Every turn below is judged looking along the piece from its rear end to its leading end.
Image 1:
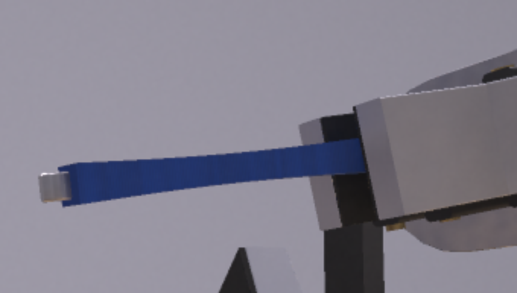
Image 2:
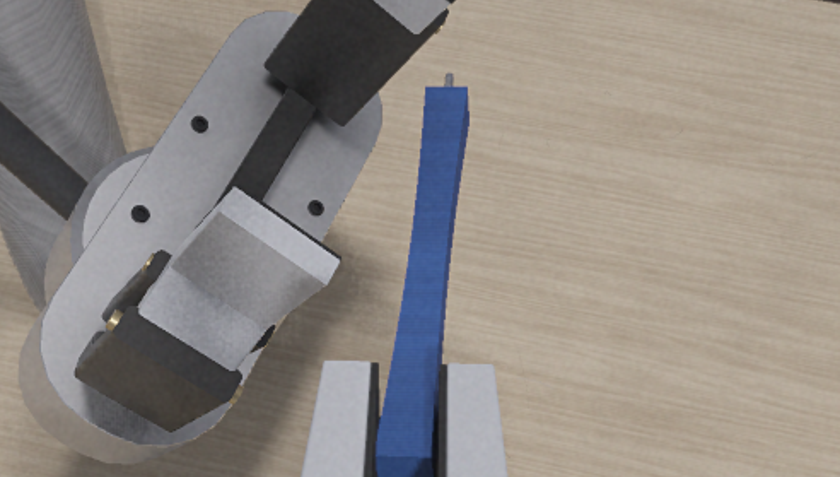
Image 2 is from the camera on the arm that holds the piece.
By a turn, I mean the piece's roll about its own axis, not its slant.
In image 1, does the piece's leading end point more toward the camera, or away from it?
toward

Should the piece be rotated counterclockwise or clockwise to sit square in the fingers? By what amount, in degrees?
clockwise, 6°
